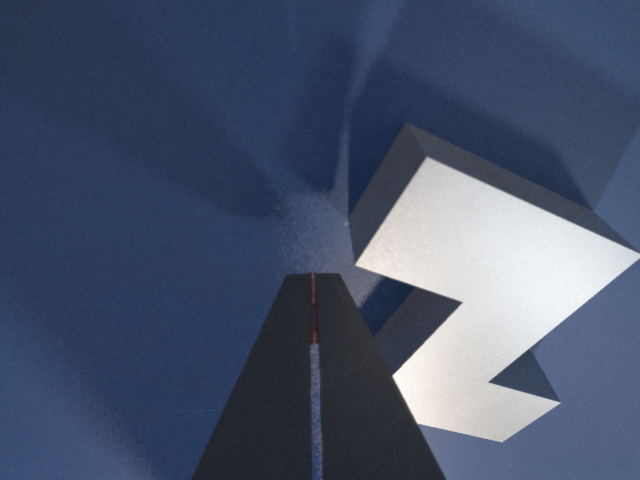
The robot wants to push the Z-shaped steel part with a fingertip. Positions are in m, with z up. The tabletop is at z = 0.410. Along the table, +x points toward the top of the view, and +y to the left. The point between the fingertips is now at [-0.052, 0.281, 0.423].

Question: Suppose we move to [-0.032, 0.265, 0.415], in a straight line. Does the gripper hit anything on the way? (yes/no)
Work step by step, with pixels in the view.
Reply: Path of the gripper's tip: [313, 279] to [380, 190]
Height above the table: 0.013 m to 0.005 m
After 0.007 m, a finger hits the Z-shaped steel part at [367, 266].
Answer: yes

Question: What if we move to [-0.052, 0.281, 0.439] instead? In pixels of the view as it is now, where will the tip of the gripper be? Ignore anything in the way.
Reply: [314, 332]

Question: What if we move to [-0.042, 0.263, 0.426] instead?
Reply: [391, 253]

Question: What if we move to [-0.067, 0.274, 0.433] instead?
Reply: [343, 352]
